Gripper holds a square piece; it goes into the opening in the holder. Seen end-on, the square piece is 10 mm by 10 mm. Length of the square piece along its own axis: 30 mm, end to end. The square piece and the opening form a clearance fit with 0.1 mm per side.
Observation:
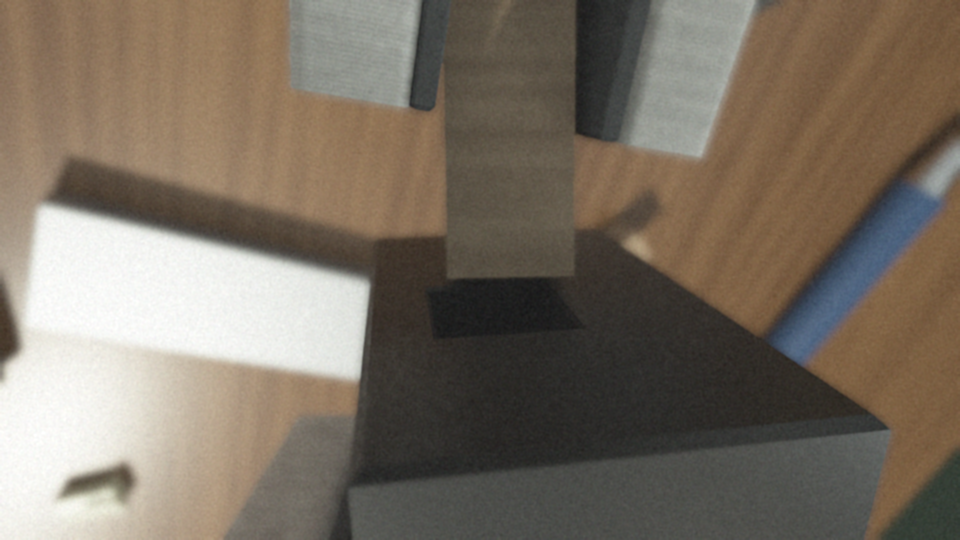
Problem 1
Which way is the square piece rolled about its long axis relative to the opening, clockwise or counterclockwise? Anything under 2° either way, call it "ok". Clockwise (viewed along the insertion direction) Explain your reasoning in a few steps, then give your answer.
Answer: Across its leading end, its midline runs from (448, 271) to (562, 269)
Matched to the opening, that would run from (448, 271) to (560, 268)
So it's rolled about 6° clockwise
Answer: clockwise
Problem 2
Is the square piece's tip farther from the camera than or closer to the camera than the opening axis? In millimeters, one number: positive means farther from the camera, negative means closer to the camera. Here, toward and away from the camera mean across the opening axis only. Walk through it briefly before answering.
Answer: Leading end at (505, 270), opening at (497, 305)
Gap along the axis ≈ 1.2 mm
Pushed straight in, it lands at (505, 282)
Its miss has a component of 22.9 px farther from the camera
Scale that way ≈ 4.19 px/mm
Offset = 22.9 / 4.19 = 5.5 mm
Answer: 5.5
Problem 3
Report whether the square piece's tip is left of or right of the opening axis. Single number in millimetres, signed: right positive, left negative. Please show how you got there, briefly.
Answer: Leading end at (505, 270), opening at (497, 305)
Gap along the axis ≈ 1.2 mm
Pushed straight in, it lands at (505, 282)
Its miss has a component of 7.9 px right
Scale that way ≈ 12.07 px/mm
Offset = 7.9 / 12.07 = 0.7 mm
Answer: 0.7
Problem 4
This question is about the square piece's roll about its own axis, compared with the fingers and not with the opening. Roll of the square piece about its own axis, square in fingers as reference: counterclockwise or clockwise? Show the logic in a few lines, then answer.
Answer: Across its leading end, its midline runs from (448, 271) to (562, 269)
Square in the fingers, that would run from (449, 272) to (558, 267)
So it's rolled about 13° clockwise
Answer: clockwise
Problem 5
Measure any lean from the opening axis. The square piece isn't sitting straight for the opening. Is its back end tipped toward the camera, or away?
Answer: Away
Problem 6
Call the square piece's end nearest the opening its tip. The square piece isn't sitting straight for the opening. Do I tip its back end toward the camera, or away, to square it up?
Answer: Toward
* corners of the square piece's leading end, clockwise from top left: (448, 265), (552, 263), (574, 275), (447, 278)
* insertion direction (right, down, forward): [0.01, 0.95, 0.31]
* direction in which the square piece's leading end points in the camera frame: [0.01, 0.99, 0.11]
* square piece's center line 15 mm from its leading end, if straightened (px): (506, 88)
